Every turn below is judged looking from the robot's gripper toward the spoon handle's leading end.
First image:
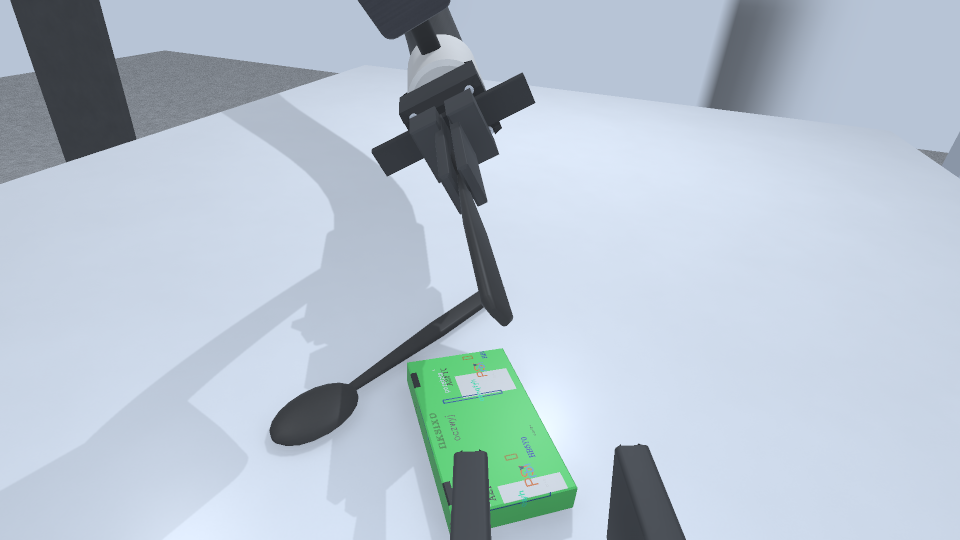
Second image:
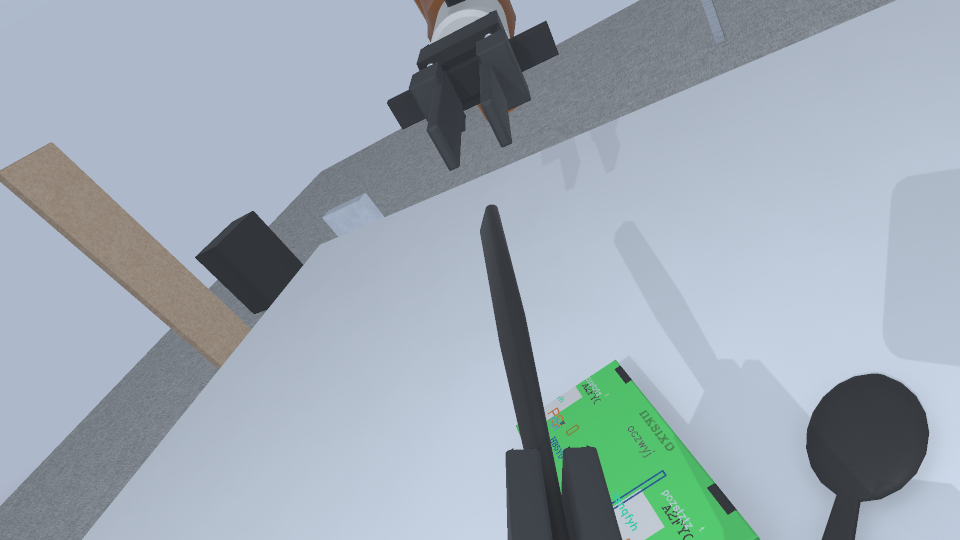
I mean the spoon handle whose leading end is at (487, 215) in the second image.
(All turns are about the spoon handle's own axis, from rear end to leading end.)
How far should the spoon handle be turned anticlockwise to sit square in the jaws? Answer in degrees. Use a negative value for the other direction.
15

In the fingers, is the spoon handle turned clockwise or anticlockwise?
Clockwise
